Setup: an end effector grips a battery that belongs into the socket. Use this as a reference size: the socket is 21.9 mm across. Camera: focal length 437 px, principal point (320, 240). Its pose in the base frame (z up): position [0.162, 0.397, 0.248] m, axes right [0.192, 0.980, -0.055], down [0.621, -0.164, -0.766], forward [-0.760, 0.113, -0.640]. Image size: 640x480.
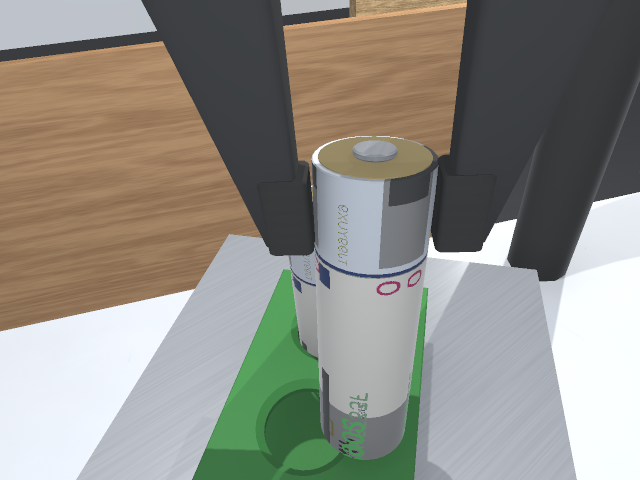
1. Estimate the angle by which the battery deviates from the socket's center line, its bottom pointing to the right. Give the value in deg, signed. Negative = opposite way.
-2
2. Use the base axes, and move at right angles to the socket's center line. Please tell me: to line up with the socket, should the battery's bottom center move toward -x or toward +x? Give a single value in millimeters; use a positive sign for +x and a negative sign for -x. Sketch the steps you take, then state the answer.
Move to the right ≈ -14.4 mm, along [0.15, 0.99, 0.00]
Move further from the camera ≈ 1.8 mm, along [-0.99, 0.15, 0.00]
x: -14.4 × 0.15 + 1.8 × -0.99 = -3.9 mm
Answer: -3.9
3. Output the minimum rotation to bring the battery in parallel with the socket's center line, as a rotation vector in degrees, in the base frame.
[3, 8, 0]
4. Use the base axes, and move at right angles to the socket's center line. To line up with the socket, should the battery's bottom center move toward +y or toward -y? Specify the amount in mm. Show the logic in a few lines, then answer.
Move to the right ≈ -14.4 mm, along [0.15, 0.99, 0.00]
Move further from the camera ≈ 1.8 mm, along [-0.99, 0.15, 0.00]
y: -14.4 × 0.99 + 1.8 × 0.15 = -14.0 mm
Answer: 14.0 mm -y
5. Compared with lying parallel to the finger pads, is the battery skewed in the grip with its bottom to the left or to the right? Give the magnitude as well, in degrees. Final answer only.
2 degrees left
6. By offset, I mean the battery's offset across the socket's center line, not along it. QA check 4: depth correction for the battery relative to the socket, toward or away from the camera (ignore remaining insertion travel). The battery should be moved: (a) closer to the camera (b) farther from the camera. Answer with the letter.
b
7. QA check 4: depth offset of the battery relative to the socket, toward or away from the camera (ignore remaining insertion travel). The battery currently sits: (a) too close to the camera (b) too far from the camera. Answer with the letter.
a
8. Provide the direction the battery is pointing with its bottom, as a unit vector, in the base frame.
[0.13, -0.06, -0.99]
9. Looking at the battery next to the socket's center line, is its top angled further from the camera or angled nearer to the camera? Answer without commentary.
Further
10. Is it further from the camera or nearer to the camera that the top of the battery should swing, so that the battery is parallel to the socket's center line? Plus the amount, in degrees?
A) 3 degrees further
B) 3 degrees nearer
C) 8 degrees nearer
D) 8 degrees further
C
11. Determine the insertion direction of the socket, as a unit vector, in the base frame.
[0.00, 0.00, -1.00]
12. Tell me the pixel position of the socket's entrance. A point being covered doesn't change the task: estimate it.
(305, 422)
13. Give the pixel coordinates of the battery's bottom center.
(362, 420)
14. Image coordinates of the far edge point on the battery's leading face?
(357, 386)
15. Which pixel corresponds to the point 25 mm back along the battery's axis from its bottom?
(365, 349)
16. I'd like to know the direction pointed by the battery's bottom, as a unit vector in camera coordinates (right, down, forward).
[0.02, 0.85, 0.53]
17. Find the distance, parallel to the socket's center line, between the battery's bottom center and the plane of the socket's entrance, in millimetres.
2.5 mm
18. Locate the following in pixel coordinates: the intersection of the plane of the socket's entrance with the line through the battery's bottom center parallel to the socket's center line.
(362, 425)
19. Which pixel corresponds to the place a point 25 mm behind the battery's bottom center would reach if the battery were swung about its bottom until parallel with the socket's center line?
(363, 362)
